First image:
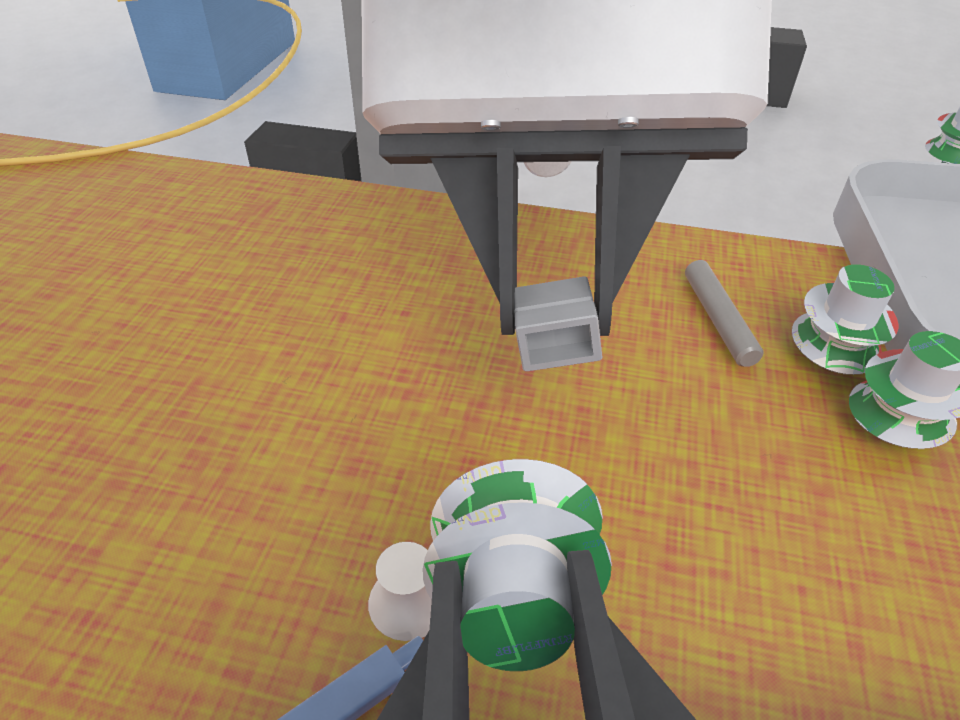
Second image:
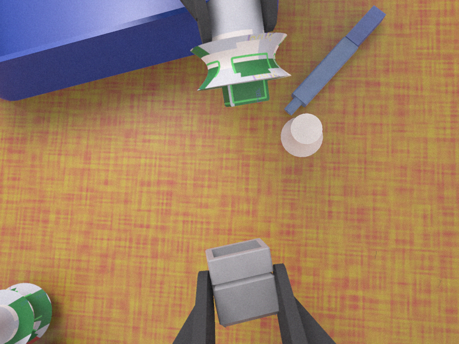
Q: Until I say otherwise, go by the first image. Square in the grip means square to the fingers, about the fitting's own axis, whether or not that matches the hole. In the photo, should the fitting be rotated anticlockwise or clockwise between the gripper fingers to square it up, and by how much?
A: It should be rotated 12° clockwise between the fingers.
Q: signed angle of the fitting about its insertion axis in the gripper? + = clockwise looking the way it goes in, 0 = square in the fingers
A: -12°
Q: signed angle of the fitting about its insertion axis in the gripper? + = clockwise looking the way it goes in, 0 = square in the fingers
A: -12°
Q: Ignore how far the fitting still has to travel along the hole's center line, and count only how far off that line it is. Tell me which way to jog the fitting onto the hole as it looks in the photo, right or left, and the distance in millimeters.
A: Right, 13.6 millimeters
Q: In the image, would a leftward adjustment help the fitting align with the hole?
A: No
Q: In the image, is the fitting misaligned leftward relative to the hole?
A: Yes
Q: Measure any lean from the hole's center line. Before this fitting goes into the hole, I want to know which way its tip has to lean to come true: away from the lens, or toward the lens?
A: Toward the lens
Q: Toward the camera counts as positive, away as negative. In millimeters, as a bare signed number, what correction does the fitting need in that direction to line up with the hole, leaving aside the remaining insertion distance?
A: 5.8
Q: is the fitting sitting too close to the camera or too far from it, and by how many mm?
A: too far from the camera, 5.8 mm
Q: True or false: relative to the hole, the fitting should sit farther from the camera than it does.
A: False
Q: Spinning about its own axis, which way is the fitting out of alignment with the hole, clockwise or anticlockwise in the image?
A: It's out anticlockwise.
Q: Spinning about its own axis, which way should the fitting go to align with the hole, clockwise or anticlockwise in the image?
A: It should go clockwise.
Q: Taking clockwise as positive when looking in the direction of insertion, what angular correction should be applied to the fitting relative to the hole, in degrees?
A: 6°
